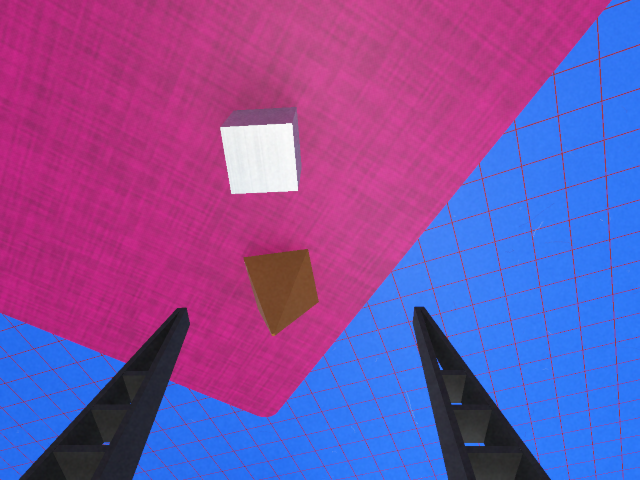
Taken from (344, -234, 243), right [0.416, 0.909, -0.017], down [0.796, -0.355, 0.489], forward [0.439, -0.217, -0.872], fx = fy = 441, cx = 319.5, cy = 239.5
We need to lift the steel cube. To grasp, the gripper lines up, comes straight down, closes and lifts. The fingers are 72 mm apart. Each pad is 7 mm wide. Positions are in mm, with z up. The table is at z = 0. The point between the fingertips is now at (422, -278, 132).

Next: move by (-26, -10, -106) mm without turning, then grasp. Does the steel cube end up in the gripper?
Yes.
